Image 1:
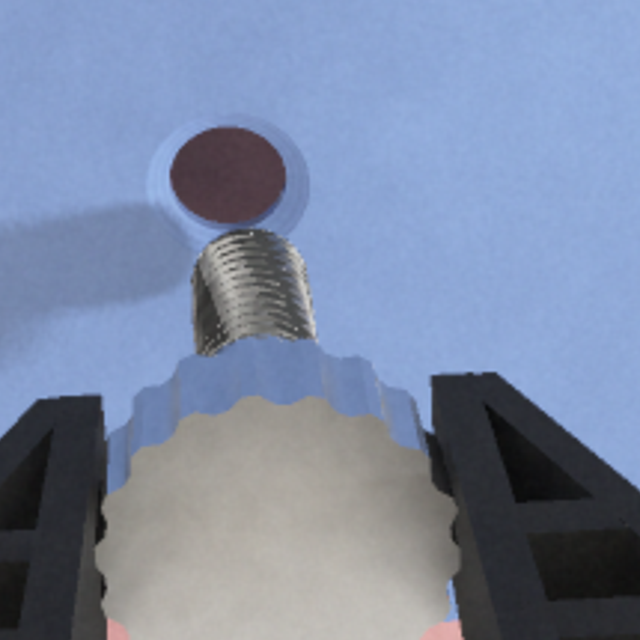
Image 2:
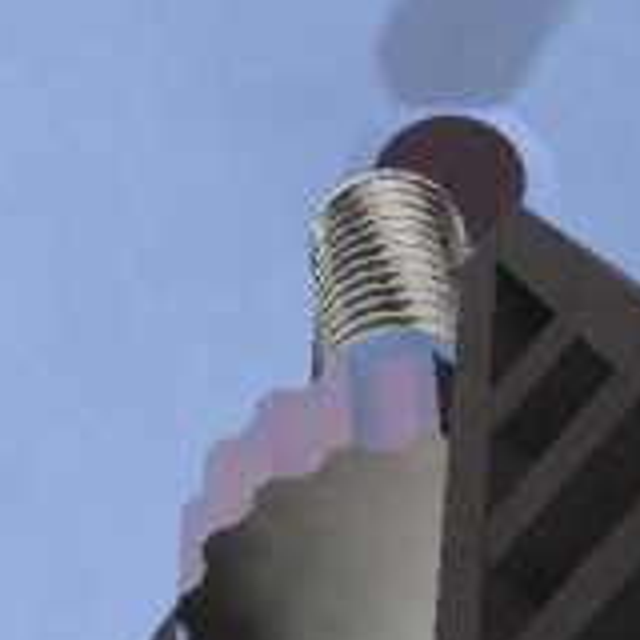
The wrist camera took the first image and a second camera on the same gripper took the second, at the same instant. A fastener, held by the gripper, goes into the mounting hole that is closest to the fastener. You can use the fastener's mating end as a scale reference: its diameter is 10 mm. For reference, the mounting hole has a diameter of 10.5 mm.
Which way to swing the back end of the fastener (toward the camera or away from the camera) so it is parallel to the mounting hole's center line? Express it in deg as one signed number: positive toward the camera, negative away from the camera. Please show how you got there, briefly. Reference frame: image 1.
If it were straight, the fastener would be seen about 31° from end-on
It's seen about 27° from end-on
Its back end leans 31 - 27 = 4° toward the camera, so its tip points away from the camera
Answer: -4
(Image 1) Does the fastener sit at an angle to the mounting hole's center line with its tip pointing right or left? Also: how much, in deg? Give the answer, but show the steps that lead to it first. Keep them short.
Tip at (249, 277)
30 mm back along its center line: (269, 476)
If it were straight, that would be at (257, 500)
The difference has a component of 12.8 px right
At about 14.38 px/mm, that's 12.8 / 14.38 = 0.9 mm
Its back end leans asin(0.9 / 30) = 2° that way, so its tip points left
Answer: left, 2 deg
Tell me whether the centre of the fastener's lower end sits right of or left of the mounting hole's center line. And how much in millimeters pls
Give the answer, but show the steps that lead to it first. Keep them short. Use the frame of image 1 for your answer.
Tip at (249, 277), mounting hole at (228, 186)
Gap along the axis ≈ 8.5 mm
Pushed straight in, it lands at (247, 227)
Its miss has a component of 18.3 px right
Scale that way ≈ 11.3 px/mm
Offset = 18.3 / 11.3 = 1.6 mm
Answer: right, 1.6 mm
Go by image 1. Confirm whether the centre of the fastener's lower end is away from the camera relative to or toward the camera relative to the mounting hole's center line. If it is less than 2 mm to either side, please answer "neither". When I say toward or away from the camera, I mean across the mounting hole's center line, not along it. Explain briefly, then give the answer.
Image 1: tip at (249, 277), mounting hole at (228, 186)
Image 2: tip at (387, 234), mounting hole at (450, 196)
Let g be the gap along the axis, d the offset away from image 1's camera, and s the offset to the right in image 1
s ≈ 1.6 mm
In image 1 it looks 7.6 mm out along the axis: 0.47 g + 0.88 d - 0.01 s = 7.6
In image 2 it looks 2.1 mm out along the axis: 0.43 g - 0.62 d + 0.66 s = 2.1
Solving: g = 8.4 mm, d = 4.2 mm
Answer: away
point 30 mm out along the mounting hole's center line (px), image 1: (231, 380)
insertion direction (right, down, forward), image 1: [0.03, -0.35, 0.94]
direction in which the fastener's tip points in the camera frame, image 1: [0.00, -0.29, 0.96]
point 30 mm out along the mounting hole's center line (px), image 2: (468, 432)
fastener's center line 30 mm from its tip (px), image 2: (411, 526)
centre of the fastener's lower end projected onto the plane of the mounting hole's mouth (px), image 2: (385, 177)
